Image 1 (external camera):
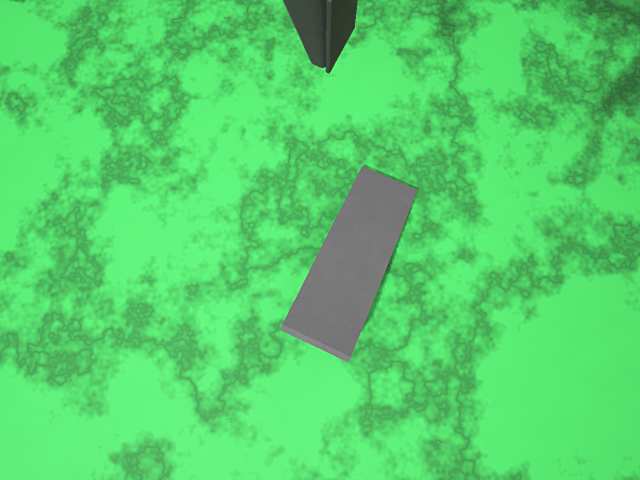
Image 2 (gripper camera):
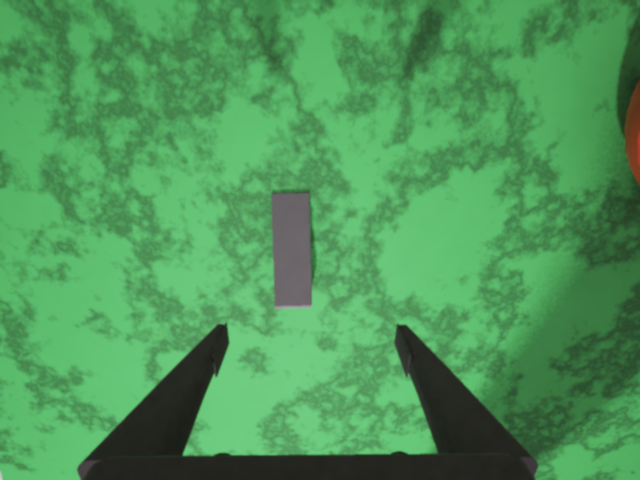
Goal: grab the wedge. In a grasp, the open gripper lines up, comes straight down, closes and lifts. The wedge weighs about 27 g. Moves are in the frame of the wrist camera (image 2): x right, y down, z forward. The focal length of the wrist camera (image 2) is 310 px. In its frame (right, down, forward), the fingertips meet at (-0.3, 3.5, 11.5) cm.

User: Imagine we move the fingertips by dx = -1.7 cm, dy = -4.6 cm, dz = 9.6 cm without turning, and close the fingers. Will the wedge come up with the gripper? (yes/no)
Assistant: yes

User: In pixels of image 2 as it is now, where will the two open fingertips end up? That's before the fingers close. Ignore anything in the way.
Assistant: (245, 222) and (336, 223)

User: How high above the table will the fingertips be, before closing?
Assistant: 0.7 cm

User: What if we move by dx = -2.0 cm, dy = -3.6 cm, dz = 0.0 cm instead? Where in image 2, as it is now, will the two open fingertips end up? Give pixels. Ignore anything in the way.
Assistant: (174, 235) and (342, 236)

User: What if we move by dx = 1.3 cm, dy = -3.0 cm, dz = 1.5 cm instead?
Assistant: (269, 251) and (417, 252)

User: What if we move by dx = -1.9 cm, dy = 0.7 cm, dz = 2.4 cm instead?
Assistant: (200, 332) and (339, 332)

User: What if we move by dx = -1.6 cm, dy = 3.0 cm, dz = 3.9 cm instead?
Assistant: (220, 368) and (345, 368)

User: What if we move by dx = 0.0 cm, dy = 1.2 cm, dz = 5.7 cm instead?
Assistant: (258, 324) and (370, 324)

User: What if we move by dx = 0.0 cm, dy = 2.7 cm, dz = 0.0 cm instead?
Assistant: (228, 405) and (395, 405)

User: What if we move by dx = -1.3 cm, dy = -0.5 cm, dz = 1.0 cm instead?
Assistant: (202, 313) and (356, 313)

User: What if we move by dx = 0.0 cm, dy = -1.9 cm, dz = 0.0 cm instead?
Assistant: (228, 282) and (395, 282)
